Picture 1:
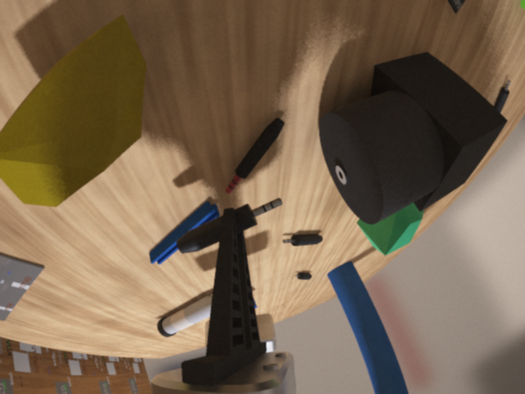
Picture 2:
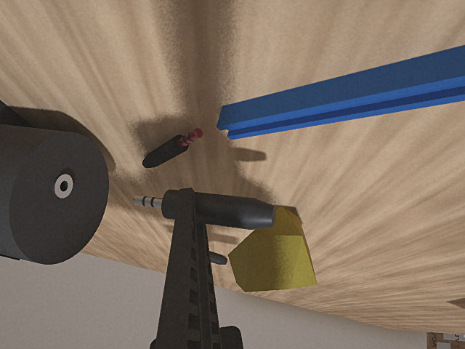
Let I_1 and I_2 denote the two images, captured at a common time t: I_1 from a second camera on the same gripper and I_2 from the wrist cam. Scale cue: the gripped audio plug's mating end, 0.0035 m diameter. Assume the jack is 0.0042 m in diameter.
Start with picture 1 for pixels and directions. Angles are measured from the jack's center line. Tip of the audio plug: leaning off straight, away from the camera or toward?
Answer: Toward

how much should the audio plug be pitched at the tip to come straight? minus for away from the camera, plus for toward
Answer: -4°

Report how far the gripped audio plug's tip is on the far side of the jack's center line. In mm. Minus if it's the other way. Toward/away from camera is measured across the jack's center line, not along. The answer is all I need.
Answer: -1.4

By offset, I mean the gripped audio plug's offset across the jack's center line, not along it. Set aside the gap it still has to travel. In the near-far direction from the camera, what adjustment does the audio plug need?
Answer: Move it farther from the camera.

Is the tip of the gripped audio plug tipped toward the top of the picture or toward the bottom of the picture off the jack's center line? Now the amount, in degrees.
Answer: 1 degree up

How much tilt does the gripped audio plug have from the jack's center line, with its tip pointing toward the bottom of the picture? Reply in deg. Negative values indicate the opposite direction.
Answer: -1
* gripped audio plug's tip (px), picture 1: (281, 200)
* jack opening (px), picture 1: (340, 175)
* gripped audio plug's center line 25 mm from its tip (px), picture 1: (230, 224)
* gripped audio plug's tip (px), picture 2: (134, 199)
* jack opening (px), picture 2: (64, 186)
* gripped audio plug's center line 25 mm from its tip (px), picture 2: (197, 207)
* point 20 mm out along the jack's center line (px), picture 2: (108, 193)
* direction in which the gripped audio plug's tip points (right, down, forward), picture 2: [-0.95, -0.08, 0.31]
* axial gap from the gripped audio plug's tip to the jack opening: 30.2 mm
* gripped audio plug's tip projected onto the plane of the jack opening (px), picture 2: (66, 188)
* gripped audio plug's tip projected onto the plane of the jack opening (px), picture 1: (341, 173)
